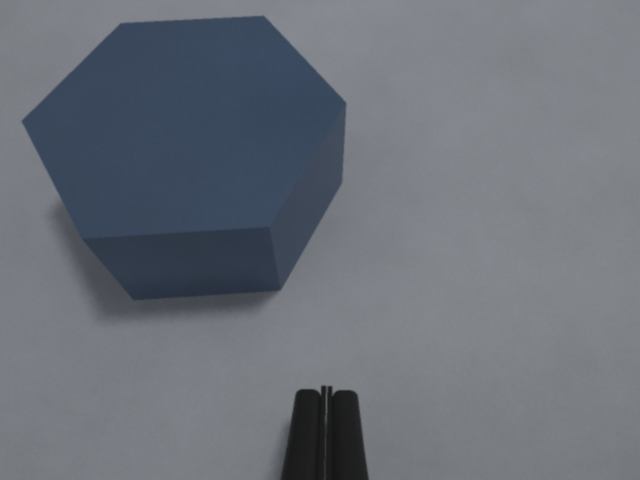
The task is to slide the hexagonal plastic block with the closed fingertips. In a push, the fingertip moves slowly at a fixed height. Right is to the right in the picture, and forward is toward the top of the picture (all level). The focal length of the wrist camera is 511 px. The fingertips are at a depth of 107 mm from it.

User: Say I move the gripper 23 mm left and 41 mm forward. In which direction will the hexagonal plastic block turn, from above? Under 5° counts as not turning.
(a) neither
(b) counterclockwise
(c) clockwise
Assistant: a

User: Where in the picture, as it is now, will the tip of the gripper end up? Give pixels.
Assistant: (231, 246)
